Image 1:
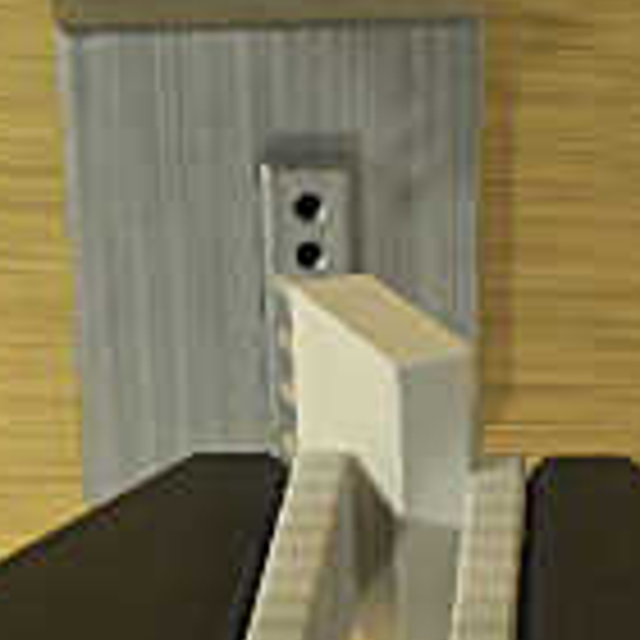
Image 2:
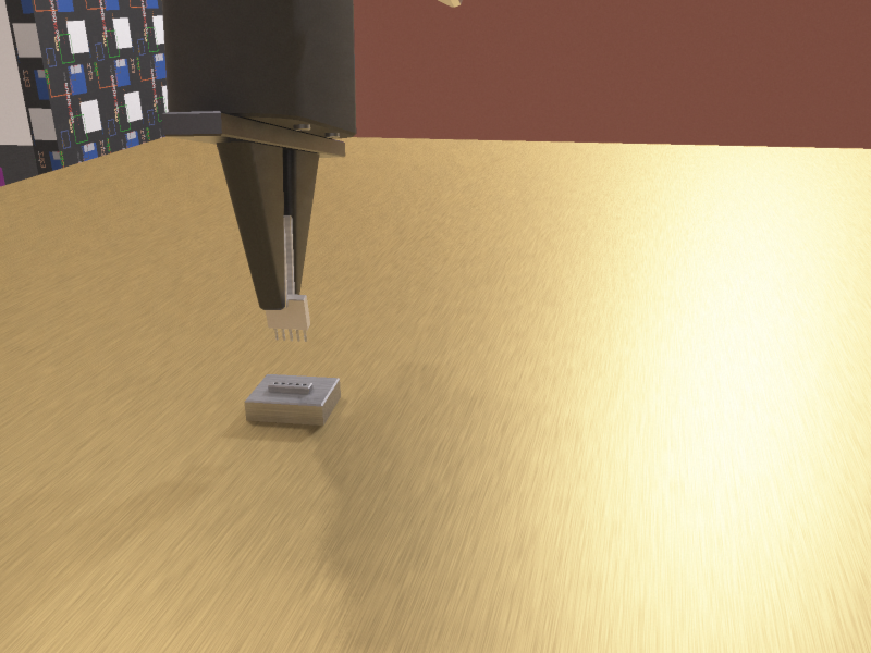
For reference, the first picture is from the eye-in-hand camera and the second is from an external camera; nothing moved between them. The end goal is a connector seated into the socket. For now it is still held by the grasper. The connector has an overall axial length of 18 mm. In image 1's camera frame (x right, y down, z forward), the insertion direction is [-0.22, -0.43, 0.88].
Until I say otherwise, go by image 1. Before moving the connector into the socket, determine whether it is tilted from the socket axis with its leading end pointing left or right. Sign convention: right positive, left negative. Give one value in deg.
-13
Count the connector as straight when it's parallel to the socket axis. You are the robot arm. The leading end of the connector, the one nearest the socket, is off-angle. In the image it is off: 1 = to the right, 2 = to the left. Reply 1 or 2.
2
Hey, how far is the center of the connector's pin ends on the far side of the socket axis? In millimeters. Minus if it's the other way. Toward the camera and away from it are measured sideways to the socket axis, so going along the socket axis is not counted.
-1.7
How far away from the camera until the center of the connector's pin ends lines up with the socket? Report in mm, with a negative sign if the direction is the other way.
1.7
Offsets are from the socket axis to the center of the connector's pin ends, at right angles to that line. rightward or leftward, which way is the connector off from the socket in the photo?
leftward
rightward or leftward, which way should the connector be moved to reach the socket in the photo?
rightward
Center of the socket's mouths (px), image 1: (310, 303)
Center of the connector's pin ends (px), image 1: (290, 388)
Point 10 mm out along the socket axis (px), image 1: (336, 366)
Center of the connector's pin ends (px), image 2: (291, 340)
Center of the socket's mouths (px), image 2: (290, 383)
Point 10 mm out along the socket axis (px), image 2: (287, 357)
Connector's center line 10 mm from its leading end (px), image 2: (287, 315)
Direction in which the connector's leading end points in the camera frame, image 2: [0.03, 0.82, 0.57]
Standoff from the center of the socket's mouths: 15.2 mm
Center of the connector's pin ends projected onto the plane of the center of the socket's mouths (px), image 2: (295, 380)
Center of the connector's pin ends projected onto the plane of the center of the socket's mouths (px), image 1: (256, 289)
